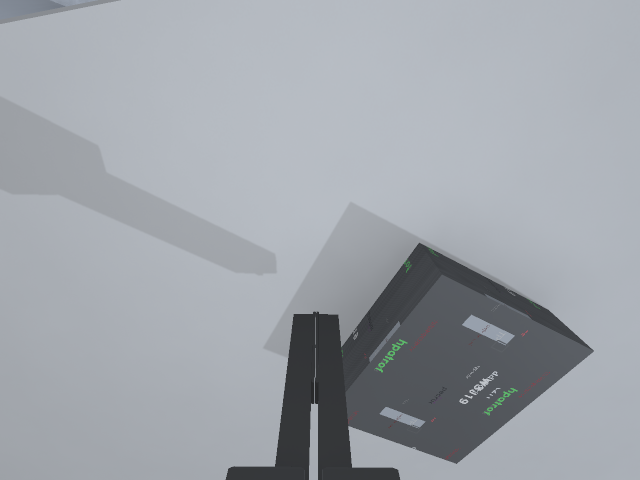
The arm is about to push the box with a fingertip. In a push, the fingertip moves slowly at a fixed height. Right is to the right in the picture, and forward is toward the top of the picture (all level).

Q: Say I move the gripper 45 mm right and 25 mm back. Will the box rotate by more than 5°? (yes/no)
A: no
